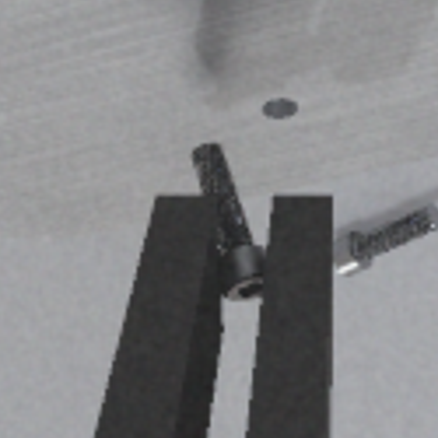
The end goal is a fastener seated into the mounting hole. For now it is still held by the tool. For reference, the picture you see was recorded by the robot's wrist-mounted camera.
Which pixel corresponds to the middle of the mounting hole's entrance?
(279, 108)
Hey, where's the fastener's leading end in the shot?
(206, 150)
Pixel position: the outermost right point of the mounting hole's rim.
(298, 107)
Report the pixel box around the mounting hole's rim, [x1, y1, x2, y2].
[261, 98, 298, 118]
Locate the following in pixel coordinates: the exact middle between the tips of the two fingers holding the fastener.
(247, 262)
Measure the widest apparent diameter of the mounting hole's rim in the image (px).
37 px
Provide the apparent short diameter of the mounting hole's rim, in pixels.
20 px
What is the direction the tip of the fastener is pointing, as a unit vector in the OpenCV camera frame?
[-0.31, -0.84, 0.44]
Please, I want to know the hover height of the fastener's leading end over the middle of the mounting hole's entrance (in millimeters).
6 mm
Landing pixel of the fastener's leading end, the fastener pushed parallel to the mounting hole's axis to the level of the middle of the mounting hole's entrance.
(205, 115)
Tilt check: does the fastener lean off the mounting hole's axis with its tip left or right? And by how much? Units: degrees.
Left, 13°
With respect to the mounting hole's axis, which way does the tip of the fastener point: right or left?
Left
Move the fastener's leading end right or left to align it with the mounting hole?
Right
